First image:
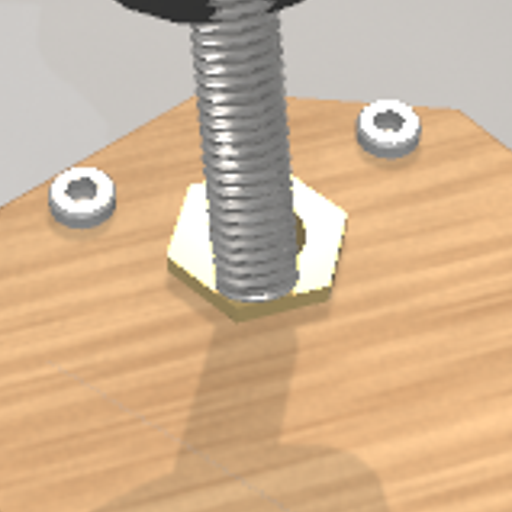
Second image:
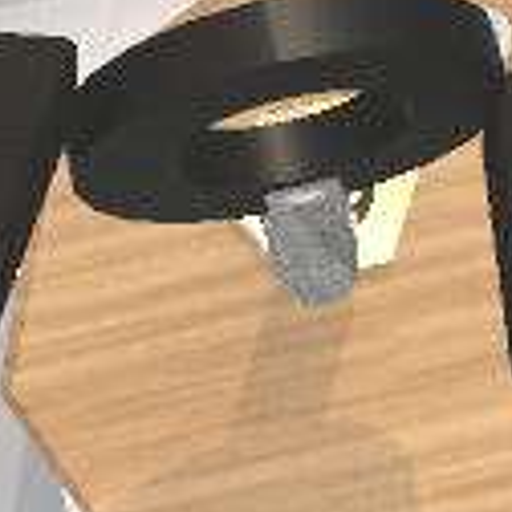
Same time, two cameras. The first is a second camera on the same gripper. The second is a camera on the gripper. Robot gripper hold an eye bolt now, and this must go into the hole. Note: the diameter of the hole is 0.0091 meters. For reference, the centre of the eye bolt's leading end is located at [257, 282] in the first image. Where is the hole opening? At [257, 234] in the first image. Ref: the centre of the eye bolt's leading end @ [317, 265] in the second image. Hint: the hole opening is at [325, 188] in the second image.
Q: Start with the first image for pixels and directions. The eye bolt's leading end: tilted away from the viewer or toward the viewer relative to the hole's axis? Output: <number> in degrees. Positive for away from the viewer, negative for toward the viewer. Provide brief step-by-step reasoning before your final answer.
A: If it were straight, the eye bolt would be seen about 39° from end-on
It's seen about 60° from end-on
Its back end leans 60 - 39 = 21° away from the viewer, so its leading end points toward the viewer
Answer: -21
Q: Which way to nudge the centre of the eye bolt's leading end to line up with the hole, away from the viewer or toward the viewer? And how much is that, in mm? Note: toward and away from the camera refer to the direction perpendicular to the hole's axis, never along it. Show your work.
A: Leading end at [257, 282], hole at [257, 234]
Gap along the axis ≈ 1.5 mm
Pushed straight in, it lands at [257, 292]
Its miss has a component of 58.2 px toward the viewer
Scale that way ≈ 8.5 px/mm
Offset = 58.2 / 8.5 = 6.8 mm
Answer: 6.8 mm away
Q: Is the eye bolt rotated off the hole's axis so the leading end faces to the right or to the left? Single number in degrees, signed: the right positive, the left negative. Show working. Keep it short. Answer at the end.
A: Leading end at [257, 282]
20 mm back along its center line: [239, 78]
If it were straight, that would be at [261, 129]
The difference has a component of 23.1 px to the left
At about 11.83 px/mm, that's 23.1 / 11.83 = 2.0 mm
Its back end leans asin(2.0 / 20) = 6° that way, so its leading end points to the right
Answer: 6
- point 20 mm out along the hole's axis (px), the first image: [261, 83]
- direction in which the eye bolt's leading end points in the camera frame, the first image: [0.08, 0.94, 0.34]
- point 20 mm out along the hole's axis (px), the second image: [326, 209]
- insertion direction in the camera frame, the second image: [0.00, 0.06, 1.00]
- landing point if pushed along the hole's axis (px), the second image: [317, 263]
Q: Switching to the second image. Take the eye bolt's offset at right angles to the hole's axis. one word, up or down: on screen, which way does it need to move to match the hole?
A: up
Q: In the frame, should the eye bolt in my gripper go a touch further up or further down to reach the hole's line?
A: up
